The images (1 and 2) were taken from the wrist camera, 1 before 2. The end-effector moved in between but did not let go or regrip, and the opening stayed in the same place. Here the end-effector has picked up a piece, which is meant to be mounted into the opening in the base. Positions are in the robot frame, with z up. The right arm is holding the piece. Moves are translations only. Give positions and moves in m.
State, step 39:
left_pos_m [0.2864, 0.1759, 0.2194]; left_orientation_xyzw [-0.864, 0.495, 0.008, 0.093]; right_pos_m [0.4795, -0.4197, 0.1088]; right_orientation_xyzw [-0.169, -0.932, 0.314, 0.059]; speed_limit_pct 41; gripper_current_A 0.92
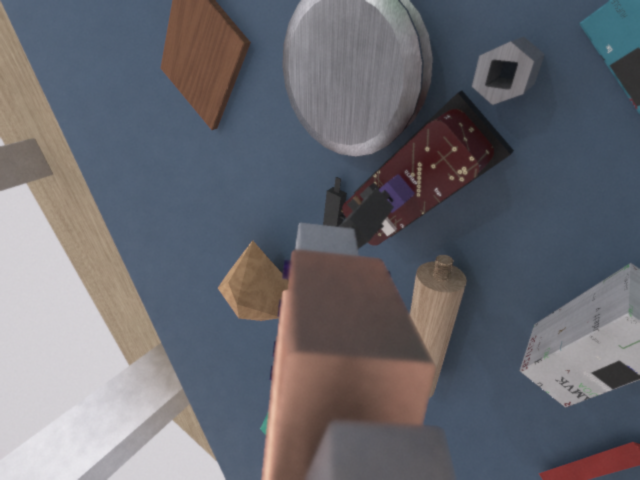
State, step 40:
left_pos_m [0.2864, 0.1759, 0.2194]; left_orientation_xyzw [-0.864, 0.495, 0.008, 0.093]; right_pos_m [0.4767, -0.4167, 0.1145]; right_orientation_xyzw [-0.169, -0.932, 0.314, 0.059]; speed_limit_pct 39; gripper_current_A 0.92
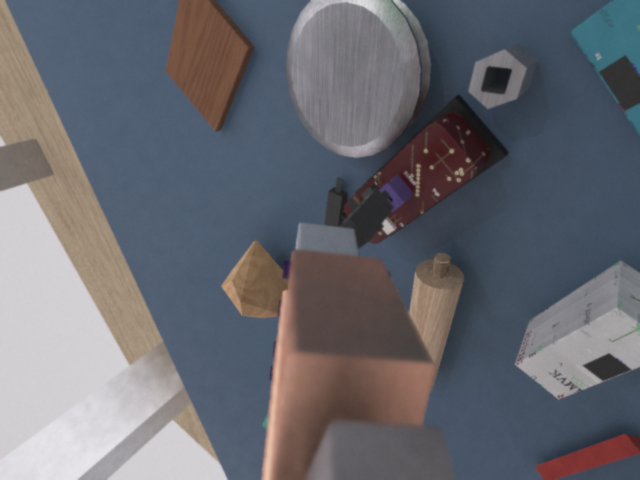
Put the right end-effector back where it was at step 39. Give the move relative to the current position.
[0.0028, -0.0030, -0.0057]
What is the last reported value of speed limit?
39%
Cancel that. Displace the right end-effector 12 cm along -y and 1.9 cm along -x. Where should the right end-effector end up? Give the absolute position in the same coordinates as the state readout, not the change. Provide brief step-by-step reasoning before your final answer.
Now at [0.4767, -0.4167, 0.1145]
Move by [-0.0190, -0.1200, 0.0000]
x: 0.4767 - 0.0190 = 0.4577
y: -0.4167 - 0.1200 = -0.5367
z: 0.1145 + 0.0000 = 0.1145
Answer: [0.4577, -0.5367, 0.1145]
